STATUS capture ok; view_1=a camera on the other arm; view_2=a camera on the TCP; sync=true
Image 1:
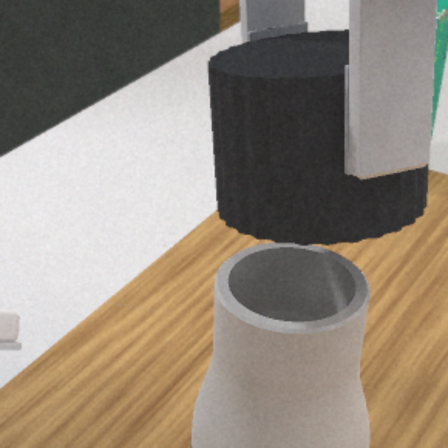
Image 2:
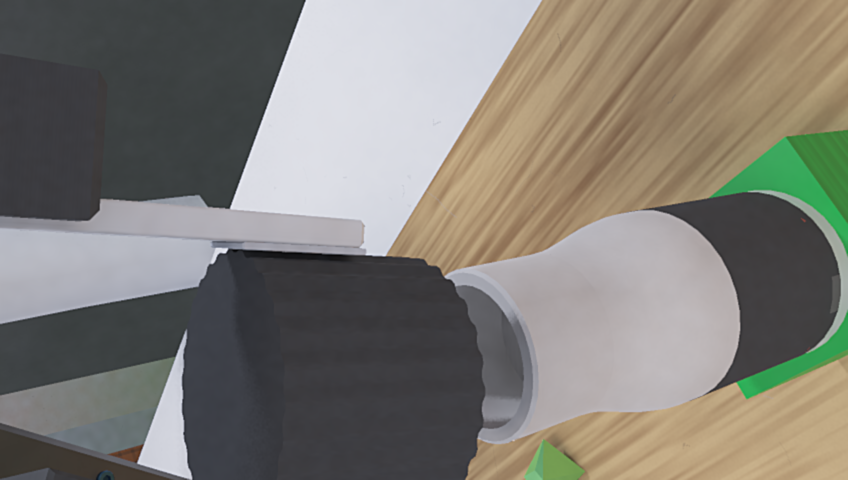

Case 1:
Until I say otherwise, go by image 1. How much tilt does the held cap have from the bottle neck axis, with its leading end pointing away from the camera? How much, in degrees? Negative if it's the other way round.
-9.4
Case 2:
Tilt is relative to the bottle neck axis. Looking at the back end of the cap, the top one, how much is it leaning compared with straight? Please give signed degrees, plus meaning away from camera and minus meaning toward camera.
+9.4°
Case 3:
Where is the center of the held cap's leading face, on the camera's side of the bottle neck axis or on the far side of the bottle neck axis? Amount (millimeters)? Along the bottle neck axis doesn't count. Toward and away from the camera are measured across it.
Far side, 2.4 mm
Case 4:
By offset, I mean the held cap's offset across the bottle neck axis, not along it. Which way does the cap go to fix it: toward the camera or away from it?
Toward the camera, 2.4 mm.
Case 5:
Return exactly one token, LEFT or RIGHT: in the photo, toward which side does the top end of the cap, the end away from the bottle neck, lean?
LEFT
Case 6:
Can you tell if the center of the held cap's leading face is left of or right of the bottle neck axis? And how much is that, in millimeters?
Right, 3.3 mm
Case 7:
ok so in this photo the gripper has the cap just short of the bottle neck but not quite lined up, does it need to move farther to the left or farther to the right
farther to the left
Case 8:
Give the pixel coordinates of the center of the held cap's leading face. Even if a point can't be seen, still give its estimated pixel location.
(318, 204)
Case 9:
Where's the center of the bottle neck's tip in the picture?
(291, 282)
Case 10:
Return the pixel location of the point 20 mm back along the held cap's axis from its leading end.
(317, 80)
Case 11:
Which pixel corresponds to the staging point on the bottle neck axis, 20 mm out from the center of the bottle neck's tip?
(299, 179)
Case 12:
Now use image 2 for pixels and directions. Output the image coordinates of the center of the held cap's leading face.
(407, 380)
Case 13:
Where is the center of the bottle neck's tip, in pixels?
(473, 356)
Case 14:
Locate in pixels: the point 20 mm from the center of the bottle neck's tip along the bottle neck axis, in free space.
(354, 390)
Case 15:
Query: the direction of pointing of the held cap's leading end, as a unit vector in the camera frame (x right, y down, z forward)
[0.83, 0.06, 0.56]
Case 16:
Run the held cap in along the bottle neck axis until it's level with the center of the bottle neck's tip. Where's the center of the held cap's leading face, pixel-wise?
(491, 356)
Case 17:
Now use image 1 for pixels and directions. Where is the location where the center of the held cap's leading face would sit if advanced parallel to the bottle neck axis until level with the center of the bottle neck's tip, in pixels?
(311, 275)
